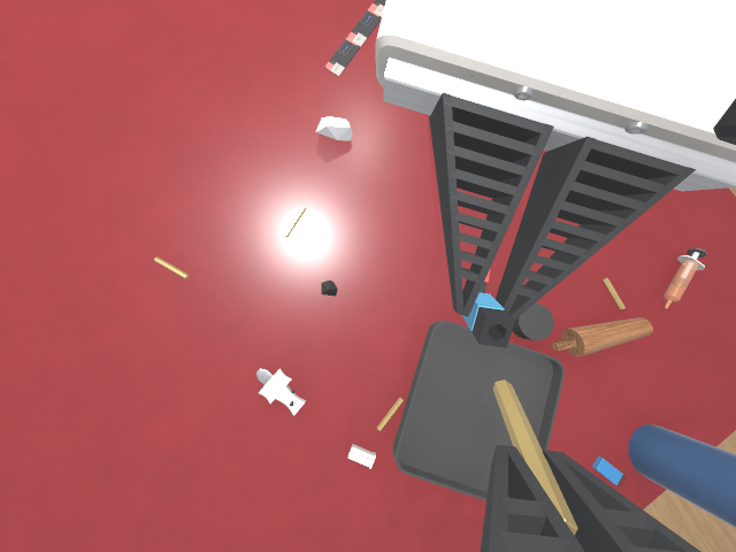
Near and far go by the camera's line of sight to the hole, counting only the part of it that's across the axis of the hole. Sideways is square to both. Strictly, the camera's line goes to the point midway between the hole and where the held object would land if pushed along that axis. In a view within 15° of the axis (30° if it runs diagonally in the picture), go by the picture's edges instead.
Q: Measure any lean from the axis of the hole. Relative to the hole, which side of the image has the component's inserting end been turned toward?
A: Right
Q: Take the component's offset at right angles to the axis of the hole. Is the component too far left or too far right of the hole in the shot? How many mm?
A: Left, 8 mm
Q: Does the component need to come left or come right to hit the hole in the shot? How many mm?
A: Right, 8 mm
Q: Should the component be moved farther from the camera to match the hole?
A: No
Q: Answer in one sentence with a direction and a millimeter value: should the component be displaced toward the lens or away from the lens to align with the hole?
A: It should be displaced 9 mm toward the lens.
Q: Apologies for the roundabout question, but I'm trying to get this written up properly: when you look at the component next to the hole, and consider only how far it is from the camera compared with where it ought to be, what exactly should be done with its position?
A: Move it closer to the camera
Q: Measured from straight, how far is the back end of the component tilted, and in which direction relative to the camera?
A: 5°, toward the camera
